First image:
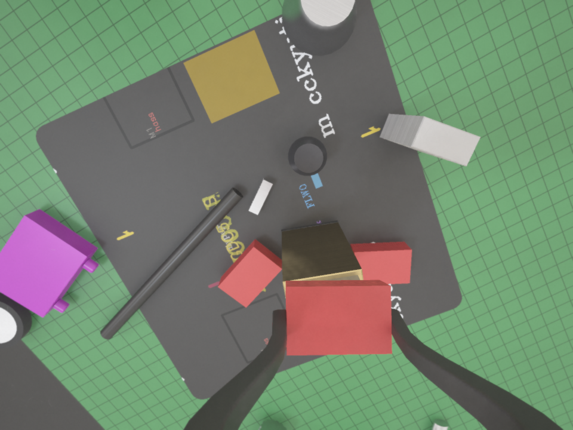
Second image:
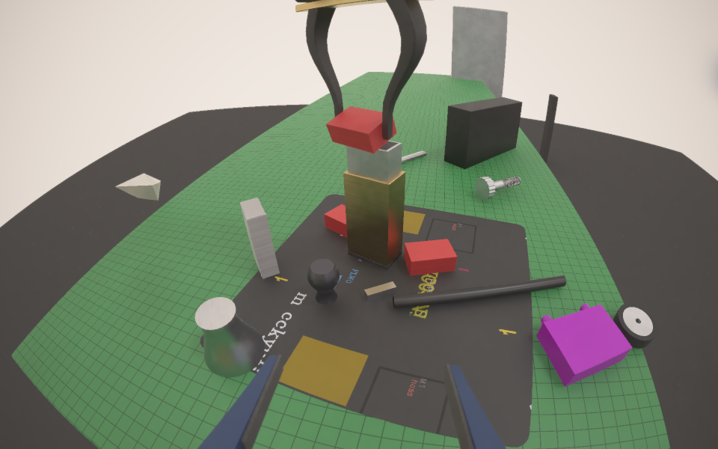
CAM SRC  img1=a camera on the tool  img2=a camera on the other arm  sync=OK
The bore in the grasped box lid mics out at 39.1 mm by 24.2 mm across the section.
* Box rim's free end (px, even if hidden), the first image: (332, 325)
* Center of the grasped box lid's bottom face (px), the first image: (332, 310)
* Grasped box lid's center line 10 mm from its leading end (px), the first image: (336, 316)
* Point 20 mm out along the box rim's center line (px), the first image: (339, 353)
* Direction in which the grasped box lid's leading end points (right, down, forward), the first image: [-0.02, 0.04, 1.00]
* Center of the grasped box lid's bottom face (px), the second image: (363, 137)
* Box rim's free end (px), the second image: (374, 143)
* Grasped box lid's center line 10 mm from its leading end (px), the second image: (360, 126)
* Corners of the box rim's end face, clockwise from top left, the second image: (346, 143), (362, 135), (401, 143), (387, 151)
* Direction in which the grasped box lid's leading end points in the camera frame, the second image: [0.25, 0.66, 0.71]
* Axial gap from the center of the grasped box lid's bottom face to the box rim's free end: 8.0 mm
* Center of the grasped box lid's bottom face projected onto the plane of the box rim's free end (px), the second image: (364, 147)
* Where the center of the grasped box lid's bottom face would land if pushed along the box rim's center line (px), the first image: (330, 301)

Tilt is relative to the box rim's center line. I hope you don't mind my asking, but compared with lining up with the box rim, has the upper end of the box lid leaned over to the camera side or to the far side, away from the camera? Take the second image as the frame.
Camera side

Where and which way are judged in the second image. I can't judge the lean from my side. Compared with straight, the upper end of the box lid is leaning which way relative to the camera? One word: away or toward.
toward

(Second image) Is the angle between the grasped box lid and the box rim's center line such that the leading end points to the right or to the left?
Right

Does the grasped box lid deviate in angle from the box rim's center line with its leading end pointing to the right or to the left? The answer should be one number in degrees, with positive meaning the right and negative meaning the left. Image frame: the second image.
13

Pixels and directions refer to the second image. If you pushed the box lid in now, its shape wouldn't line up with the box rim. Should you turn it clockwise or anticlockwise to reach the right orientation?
Turn it anticlockwise.

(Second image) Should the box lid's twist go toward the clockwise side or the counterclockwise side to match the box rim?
counterclockwise

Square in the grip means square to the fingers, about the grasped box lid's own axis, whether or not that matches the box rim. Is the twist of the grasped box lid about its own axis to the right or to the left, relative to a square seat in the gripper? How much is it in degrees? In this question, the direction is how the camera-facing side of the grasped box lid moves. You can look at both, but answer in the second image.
0 degrees

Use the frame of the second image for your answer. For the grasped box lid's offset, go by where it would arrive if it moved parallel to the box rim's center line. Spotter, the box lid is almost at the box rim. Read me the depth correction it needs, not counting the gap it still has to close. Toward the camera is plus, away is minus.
-10.4 mm

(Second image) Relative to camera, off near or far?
Near

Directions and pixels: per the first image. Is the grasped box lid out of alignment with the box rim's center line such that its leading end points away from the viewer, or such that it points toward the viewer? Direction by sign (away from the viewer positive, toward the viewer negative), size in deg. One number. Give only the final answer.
18

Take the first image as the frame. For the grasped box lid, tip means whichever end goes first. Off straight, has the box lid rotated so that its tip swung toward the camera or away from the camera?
Away from the camera
